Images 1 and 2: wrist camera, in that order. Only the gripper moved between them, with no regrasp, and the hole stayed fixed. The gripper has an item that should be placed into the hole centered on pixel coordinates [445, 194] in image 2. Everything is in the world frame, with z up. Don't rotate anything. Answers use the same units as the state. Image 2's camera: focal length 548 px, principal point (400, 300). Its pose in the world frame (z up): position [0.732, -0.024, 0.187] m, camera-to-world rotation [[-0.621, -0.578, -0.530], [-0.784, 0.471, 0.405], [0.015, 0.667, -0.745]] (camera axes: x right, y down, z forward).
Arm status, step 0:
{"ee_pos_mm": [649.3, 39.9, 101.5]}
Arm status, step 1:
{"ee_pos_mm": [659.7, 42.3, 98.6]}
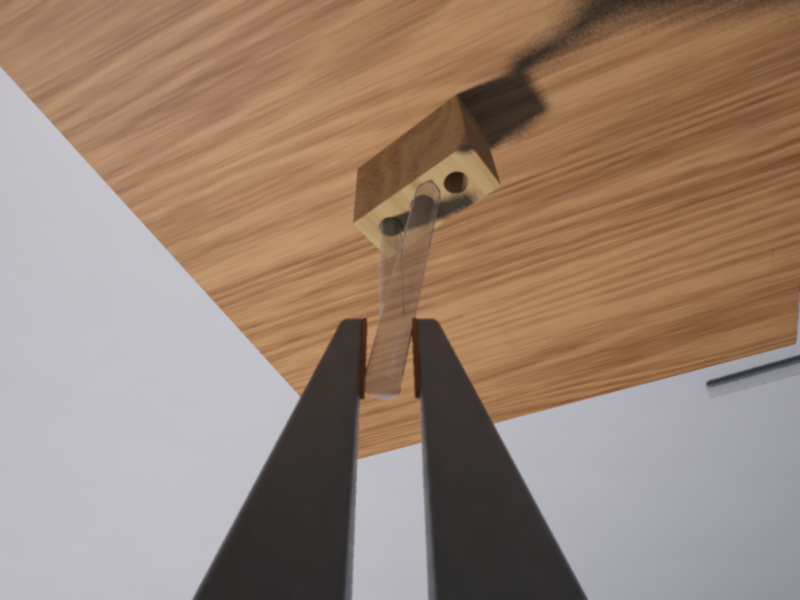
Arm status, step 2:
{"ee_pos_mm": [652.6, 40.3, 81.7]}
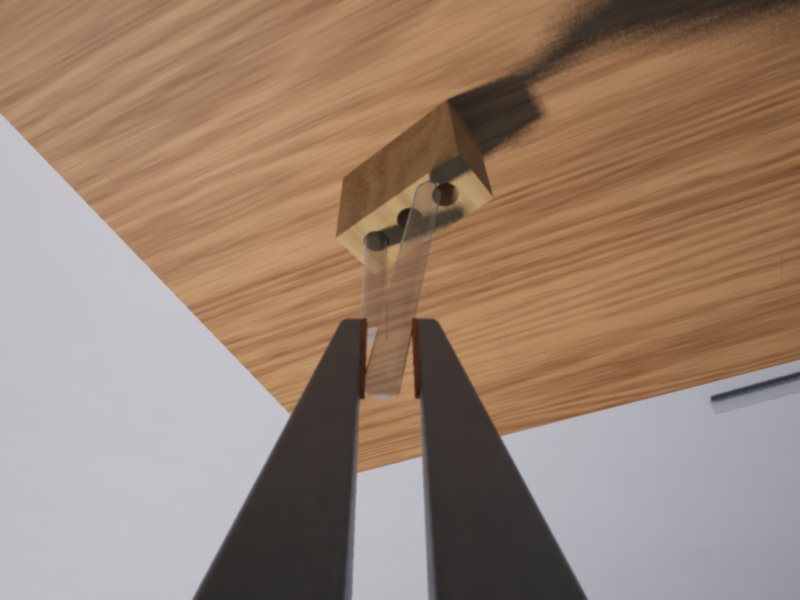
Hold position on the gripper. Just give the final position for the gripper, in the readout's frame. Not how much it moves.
[652.6, 40.3, 81.7]
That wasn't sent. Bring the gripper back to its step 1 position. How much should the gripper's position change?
[7.1, 2.0, 16.9]
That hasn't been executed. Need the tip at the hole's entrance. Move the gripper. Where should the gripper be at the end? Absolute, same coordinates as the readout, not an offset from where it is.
[643.7, 39.7, 79.8]
